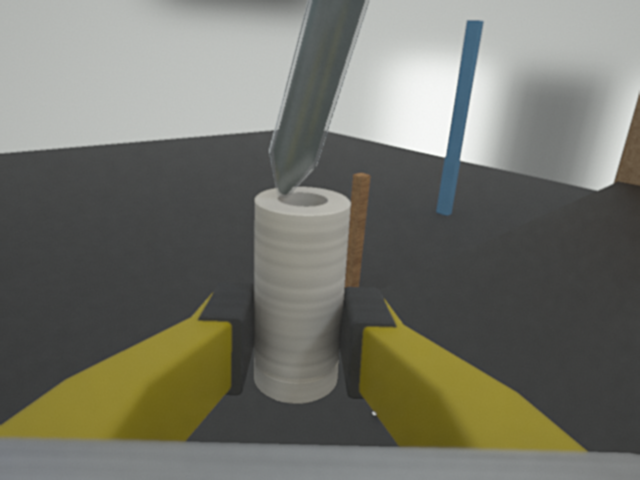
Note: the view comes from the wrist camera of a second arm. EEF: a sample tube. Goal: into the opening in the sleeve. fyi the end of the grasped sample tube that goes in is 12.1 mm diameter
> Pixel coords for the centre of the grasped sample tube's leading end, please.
[282, 194]
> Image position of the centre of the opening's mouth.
[302, 199]
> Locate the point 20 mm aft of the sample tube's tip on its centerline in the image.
[303, 122]
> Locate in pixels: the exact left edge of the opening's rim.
[277, 198]
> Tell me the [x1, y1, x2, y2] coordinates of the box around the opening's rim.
[277, 192, 328, 206]
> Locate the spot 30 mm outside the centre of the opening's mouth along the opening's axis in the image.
[308, 74]
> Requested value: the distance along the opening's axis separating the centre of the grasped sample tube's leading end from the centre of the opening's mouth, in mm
0.6
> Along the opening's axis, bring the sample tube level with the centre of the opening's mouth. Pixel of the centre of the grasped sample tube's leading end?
[282, 197]
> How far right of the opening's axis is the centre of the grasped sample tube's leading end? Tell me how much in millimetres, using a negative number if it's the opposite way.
-5.2
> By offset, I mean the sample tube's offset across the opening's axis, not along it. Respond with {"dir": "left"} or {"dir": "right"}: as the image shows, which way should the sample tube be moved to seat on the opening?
{"dir": "right"}
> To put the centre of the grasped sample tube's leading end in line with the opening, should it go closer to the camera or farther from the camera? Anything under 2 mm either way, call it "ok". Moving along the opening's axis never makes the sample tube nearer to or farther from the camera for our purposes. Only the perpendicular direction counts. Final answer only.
ok
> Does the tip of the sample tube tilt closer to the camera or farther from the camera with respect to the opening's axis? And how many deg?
14.0 degrees farther
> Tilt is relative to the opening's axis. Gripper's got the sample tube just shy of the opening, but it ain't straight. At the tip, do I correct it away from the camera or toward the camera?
Toward
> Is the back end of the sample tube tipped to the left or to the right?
right
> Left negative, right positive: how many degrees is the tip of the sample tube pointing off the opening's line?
-13.1°
